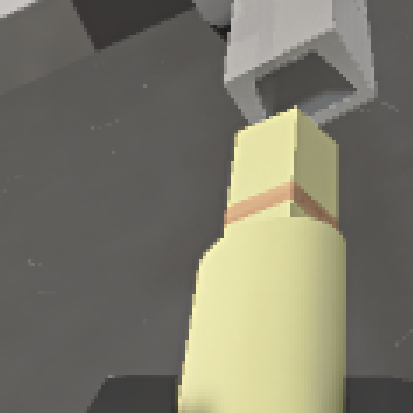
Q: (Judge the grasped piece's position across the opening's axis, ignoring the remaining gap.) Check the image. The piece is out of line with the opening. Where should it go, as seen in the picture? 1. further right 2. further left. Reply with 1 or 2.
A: 1

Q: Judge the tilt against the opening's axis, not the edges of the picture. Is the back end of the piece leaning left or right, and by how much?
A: Left, 1.8°

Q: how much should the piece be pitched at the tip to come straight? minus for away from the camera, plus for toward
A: -7.4°

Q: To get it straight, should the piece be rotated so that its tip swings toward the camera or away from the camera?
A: Away from the camera

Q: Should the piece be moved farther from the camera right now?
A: No

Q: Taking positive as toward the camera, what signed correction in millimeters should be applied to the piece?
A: +1.7 mm

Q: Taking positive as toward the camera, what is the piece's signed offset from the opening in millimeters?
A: -1.7 mm
